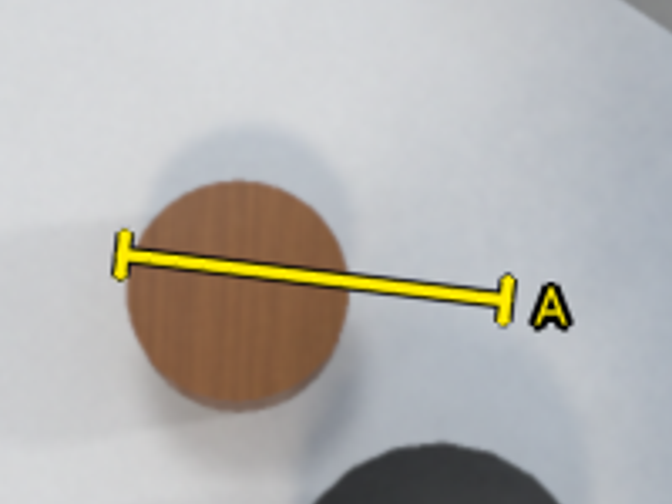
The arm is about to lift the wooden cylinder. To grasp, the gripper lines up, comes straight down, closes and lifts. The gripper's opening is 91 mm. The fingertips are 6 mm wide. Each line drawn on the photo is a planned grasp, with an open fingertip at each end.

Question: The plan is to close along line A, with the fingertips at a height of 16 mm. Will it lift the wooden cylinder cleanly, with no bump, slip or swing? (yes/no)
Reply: yes
